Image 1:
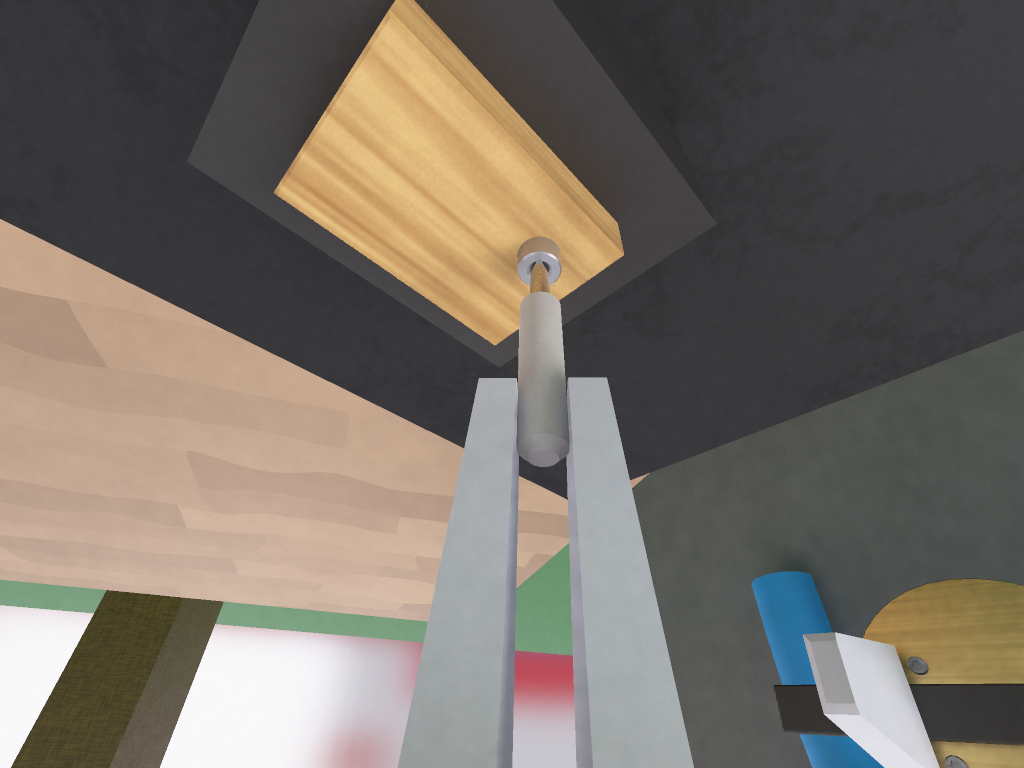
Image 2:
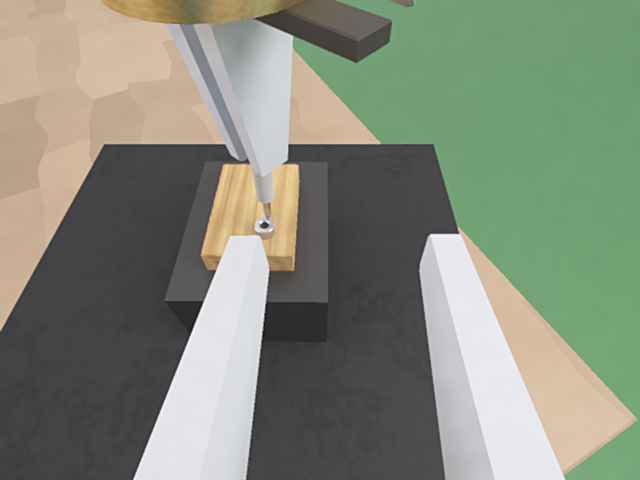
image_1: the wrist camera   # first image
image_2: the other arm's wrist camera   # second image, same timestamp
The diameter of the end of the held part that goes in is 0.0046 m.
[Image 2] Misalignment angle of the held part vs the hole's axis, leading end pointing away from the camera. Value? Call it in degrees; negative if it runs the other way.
-1

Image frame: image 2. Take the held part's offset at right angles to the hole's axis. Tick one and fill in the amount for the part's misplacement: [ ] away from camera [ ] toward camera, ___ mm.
Away from camera, 2.2 mm

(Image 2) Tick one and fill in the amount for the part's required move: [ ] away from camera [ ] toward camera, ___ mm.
Toward camera, 2.2 mm

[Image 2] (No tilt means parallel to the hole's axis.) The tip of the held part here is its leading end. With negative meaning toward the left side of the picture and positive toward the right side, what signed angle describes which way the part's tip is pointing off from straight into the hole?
-2°

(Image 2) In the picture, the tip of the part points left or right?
left

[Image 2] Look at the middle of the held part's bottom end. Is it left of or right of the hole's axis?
Right
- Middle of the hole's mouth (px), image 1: [539, 271]
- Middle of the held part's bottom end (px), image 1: [539, 259]
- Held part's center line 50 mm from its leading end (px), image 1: [542, 414]
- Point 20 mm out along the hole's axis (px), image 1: [540, 324]
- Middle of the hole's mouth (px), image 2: [264, 224]
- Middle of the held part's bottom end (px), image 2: [268, 220]
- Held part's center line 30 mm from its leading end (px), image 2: [263, 182]
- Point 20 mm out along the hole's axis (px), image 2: [259, 200]
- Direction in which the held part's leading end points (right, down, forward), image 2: [-0.02, 0.61, 0.79]
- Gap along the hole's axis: 0.2 mm
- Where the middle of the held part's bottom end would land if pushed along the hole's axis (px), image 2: [269, 220]
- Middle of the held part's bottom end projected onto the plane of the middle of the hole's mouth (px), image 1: [539, 259]
